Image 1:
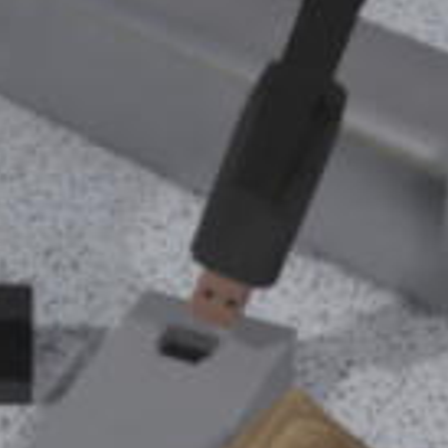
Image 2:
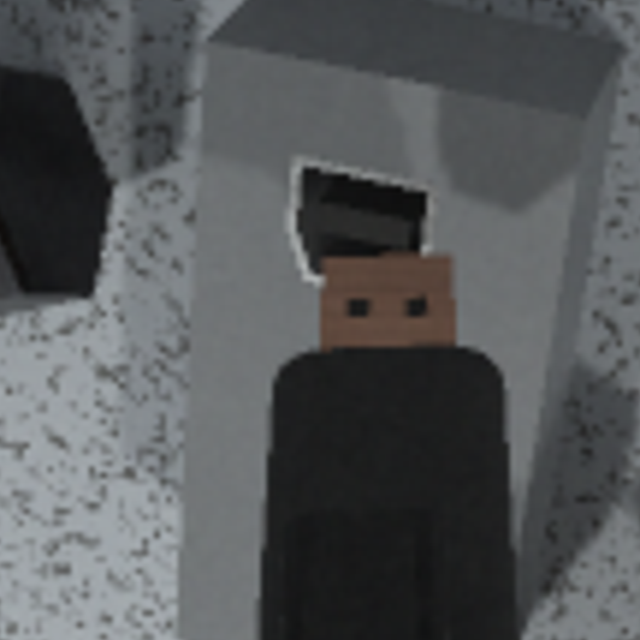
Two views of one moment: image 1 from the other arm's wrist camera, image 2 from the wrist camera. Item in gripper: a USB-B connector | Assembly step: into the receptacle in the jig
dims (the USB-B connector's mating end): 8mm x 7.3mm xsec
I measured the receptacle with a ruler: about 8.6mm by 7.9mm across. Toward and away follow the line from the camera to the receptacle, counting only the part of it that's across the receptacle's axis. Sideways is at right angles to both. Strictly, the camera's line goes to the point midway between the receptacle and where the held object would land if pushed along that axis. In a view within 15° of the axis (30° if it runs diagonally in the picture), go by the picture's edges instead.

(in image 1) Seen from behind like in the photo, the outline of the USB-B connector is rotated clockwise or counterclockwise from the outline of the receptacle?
counterclockwise
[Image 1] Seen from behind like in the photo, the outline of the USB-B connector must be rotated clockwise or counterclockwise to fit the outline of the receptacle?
clockwise
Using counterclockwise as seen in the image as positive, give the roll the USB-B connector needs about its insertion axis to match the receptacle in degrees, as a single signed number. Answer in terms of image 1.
-7
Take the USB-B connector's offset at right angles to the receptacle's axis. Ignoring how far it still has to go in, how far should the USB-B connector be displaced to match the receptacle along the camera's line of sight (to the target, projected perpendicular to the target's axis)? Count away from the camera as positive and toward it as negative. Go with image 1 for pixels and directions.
+1.5 mm
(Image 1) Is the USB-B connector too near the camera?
Yes
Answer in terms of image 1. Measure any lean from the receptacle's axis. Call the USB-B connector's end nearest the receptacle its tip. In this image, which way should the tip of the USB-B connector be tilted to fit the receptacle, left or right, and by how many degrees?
Right, 13 degrees
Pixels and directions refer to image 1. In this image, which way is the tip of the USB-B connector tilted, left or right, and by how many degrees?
Left, 13 degrees
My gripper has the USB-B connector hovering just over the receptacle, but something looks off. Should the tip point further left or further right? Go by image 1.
Further right.
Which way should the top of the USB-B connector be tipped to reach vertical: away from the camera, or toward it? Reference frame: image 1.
away
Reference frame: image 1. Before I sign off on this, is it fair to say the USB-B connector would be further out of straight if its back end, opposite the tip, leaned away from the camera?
No
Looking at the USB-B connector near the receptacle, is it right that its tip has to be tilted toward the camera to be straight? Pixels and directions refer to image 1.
Yes
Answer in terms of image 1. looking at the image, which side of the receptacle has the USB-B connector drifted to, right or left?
right
